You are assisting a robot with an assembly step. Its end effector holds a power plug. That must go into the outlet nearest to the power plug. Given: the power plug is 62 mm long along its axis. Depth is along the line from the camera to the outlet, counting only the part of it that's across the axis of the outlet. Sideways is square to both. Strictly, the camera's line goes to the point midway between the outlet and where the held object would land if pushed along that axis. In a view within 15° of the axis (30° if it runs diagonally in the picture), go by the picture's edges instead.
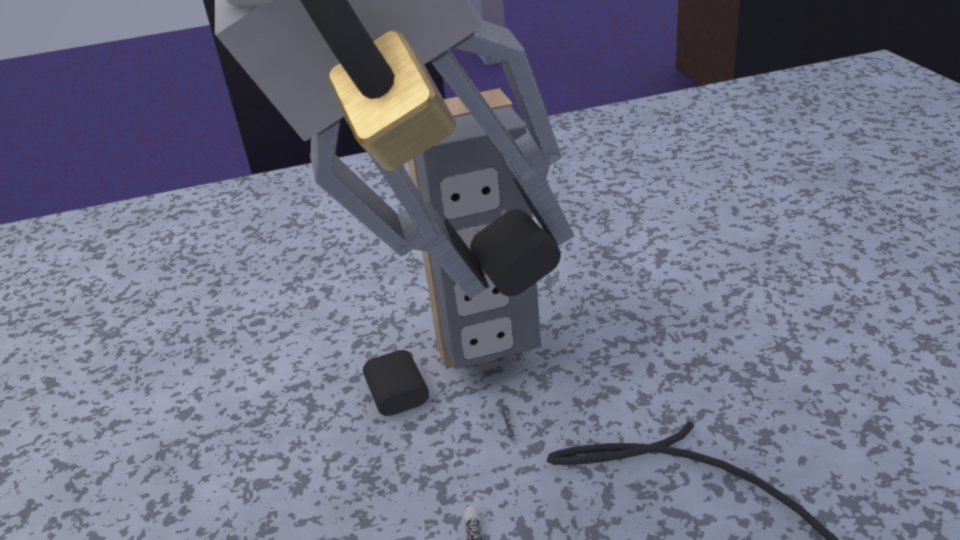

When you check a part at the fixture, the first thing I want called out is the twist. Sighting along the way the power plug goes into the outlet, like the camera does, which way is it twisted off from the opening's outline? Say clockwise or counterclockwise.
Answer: counterclockwise
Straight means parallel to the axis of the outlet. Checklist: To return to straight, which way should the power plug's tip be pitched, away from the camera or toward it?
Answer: The tip should be pitched 5° toward the camera.
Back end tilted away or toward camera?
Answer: toward
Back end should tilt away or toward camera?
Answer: away
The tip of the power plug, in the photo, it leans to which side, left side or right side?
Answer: left
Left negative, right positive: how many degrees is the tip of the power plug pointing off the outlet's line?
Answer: -5°
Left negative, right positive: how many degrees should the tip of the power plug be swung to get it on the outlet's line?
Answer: 5°
